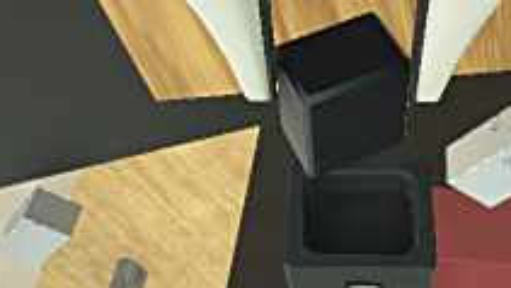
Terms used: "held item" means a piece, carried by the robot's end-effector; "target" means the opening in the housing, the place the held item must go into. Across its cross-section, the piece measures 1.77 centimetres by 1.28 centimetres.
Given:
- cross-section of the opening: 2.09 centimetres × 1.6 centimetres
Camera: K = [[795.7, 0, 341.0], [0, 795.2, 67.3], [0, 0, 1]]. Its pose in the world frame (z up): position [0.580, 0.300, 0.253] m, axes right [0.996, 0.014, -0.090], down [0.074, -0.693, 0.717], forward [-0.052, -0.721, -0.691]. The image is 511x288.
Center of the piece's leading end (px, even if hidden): (342, 134)
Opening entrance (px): (360, 210)
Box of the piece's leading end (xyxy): [286, 94, 400, 176]
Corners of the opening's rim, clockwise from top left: (305, 172), (414, 173), (418, 251), (302, 250)
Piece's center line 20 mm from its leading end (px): (341, 56)
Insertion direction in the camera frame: [0.00, 0.59, 0.81]
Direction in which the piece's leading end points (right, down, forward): [0.01, 0.65, 0.76]
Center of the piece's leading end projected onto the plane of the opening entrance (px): (342, 191)
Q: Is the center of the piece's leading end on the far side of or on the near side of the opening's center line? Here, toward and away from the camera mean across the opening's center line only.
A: Far side
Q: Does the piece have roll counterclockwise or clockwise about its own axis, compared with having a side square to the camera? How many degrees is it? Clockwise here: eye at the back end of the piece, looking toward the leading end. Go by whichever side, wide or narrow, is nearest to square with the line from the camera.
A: Counterclockwise, 25.0°
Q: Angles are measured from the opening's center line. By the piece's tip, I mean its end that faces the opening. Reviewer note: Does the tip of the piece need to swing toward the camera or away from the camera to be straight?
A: The tip needs to swing 3.8° away from the camera.
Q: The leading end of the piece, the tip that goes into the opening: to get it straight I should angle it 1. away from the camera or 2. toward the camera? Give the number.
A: 1
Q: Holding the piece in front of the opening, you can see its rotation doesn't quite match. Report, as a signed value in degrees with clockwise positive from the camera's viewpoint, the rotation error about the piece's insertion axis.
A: -26.2 degrees
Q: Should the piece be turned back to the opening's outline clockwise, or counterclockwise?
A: clockwise
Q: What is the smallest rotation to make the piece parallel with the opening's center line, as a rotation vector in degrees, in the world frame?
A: [4, 0, -1]
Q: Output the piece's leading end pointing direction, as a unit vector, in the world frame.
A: [0.02, -1.00, -0.07]
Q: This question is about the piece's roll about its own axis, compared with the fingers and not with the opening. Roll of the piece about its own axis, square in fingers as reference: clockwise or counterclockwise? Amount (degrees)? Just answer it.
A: Counterclockwise, 26.2°
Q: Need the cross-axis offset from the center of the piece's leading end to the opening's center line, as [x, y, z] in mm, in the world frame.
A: [3.6, -0.5, 3.6]
